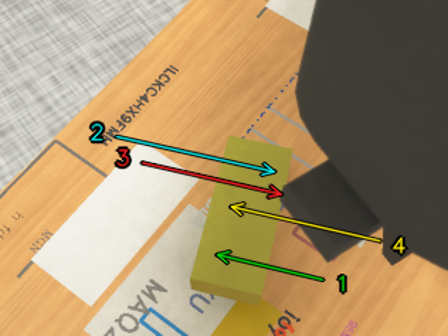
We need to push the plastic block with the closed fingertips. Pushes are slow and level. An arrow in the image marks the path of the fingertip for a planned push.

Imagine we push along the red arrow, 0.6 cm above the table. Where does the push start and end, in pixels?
From (142, 162) to (280, 194)

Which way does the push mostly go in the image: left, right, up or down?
right

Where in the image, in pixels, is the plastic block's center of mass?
(243, 217)

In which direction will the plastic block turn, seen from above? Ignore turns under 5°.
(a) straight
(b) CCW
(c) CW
c
